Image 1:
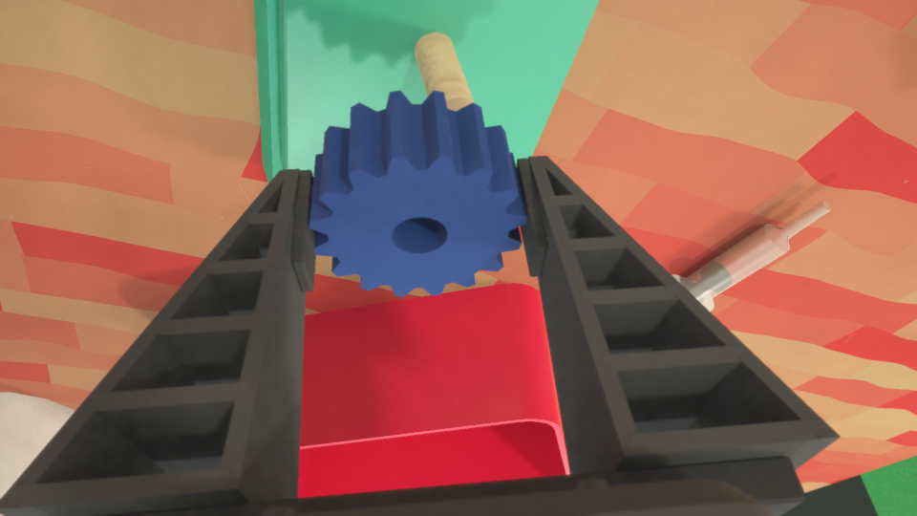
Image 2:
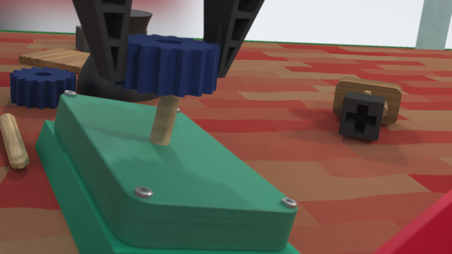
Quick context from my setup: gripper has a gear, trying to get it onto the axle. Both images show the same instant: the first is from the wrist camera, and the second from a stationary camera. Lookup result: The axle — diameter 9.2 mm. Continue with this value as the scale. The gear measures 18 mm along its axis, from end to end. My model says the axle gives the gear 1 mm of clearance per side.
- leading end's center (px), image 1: (415, 171)
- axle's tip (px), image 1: (455, 114)
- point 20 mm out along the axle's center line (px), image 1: (479, 183)
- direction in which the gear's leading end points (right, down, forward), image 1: [-0.09, -0.79, 0.61]
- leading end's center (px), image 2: (165, 85)
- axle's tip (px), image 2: (170, 95)
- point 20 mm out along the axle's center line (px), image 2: (181, 51)
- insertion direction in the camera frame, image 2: [-0.26, 0.94, 0.22]
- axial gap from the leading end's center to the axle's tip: 6.1 mm
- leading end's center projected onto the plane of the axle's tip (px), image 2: (162, 98)
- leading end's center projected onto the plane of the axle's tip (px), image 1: (410, 151)
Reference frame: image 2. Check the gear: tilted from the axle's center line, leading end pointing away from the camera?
yes
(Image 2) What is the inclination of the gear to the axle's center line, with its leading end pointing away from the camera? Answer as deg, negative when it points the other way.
+2
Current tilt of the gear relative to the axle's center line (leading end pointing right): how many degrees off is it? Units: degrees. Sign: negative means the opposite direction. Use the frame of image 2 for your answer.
+9
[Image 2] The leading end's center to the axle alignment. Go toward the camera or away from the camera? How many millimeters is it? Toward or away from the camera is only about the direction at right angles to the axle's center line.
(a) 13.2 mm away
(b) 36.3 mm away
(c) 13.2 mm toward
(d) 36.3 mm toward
a
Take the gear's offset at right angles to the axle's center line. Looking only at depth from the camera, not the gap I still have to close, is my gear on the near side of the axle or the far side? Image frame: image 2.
It's on the near side.
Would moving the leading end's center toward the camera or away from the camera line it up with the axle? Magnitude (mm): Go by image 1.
toward, 6.8 mm
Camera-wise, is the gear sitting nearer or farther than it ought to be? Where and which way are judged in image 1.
farther
